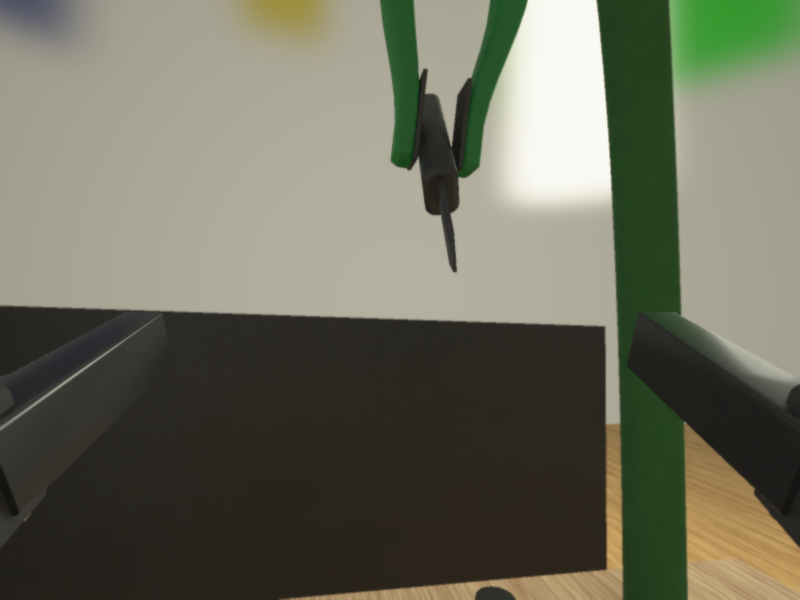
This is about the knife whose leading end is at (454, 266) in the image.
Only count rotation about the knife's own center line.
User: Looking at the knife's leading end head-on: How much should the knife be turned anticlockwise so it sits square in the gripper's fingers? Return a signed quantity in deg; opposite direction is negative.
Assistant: -19
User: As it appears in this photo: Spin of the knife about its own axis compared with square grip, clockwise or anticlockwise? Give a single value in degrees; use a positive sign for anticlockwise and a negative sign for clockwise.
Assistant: +19
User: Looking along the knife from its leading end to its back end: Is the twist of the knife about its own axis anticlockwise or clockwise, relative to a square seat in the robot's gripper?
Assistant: anticlockwise
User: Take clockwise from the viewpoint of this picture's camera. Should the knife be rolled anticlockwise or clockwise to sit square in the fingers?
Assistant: clockwise
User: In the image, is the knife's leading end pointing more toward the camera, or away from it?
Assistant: toward
